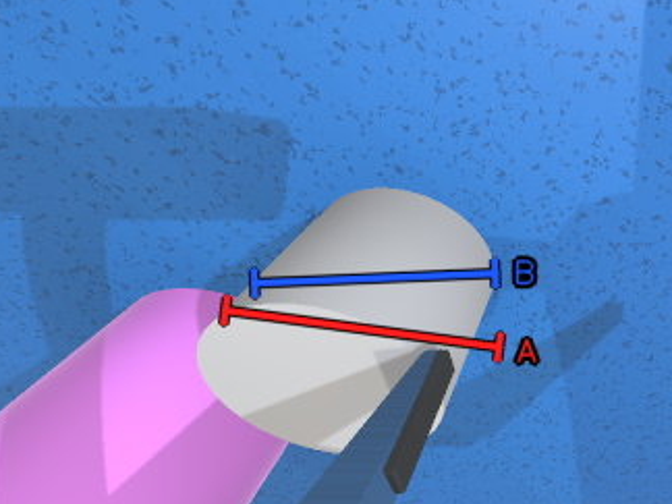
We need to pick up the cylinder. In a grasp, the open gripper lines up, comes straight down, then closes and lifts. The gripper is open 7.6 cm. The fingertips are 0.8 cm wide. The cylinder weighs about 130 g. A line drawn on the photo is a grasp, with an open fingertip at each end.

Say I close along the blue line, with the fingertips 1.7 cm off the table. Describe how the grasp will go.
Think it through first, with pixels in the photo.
Open fingertips: (254, 283) and (495, 273)
Way in: clear.
The fingers overlap it by 3.6 cm from their tips.
Width at the pads: 5.8 cm
Once gripped, the pads press on it about 5° from head-on.
Weight: about 130 g
Center of mass: (372, 317), 0.7 cm horizontally from the middle of where it's gripped
The pads can hold that.
Answer: It's held firmly, and lifts cleanly.
